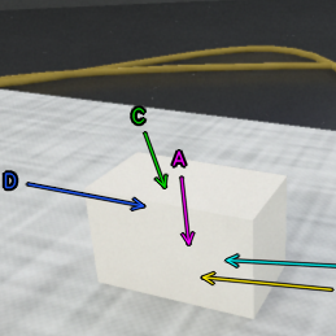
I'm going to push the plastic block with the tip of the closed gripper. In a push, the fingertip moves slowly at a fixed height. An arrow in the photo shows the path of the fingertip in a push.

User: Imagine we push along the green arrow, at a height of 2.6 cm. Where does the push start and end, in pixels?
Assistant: From (144, 132) to (164, 186)

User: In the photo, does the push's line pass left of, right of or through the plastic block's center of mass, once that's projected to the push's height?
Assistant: Left of it

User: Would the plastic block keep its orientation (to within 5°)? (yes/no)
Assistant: no
